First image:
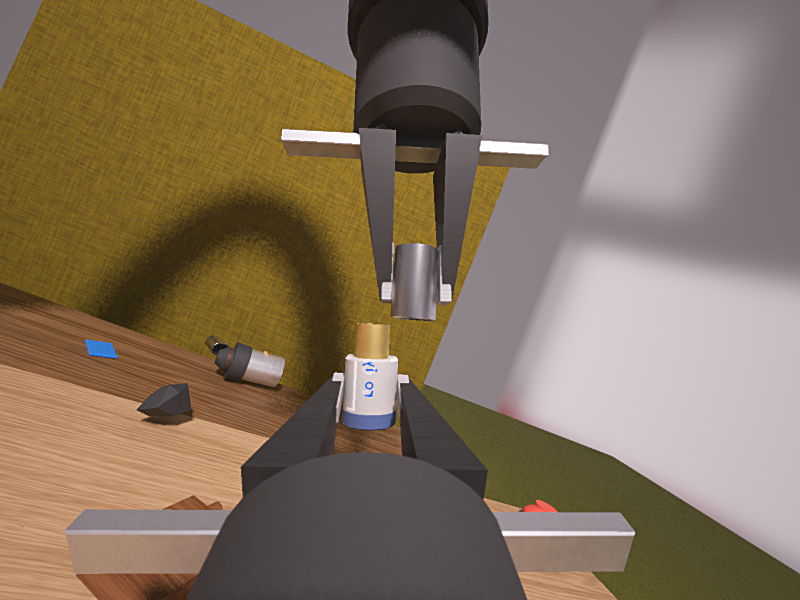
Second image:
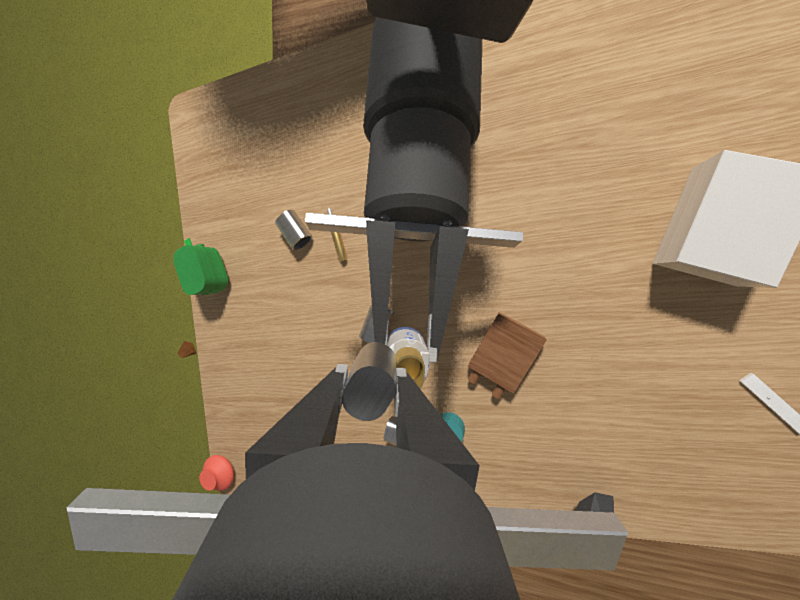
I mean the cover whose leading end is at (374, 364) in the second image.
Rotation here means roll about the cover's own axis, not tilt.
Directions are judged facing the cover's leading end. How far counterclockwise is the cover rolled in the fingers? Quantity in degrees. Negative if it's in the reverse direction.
24.8
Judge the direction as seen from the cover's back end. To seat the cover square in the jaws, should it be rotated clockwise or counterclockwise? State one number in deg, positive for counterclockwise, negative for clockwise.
24.8
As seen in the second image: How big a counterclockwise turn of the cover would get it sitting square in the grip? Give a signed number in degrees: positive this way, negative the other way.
24.8
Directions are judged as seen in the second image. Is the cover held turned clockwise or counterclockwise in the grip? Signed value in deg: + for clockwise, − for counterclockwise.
24.8
